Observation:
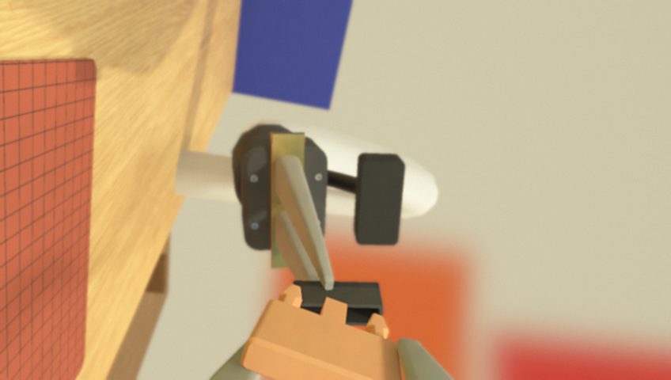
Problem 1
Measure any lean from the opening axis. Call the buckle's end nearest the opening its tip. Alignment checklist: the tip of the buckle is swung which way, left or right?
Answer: right
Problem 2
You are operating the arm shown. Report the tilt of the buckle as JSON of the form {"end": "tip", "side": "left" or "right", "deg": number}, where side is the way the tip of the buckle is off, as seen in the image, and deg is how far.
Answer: {"end": "tip", "side": "right", "deg": 3}
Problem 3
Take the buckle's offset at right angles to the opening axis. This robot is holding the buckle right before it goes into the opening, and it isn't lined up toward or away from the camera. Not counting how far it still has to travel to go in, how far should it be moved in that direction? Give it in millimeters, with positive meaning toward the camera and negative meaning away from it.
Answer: -17 mm
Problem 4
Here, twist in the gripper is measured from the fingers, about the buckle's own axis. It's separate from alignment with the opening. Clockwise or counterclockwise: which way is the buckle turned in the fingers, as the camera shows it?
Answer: clockwise
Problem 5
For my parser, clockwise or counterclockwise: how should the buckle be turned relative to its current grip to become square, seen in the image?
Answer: counterclockwise
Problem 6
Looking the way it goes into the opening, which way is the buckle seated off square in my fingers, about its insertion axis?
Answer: Clockwise
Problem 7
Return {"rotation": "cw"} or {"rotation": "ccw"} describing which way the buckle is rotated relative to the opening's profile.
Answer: {"rotation": "cw"}
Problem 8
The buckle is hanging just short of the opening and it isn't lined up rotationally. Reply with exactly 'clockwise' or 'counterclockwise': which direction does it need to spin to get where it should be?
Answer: counterclockwise
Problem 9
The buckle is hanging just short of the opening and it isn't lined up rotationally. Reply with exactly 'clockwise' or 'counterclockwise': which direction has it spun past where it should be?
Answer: clockwise
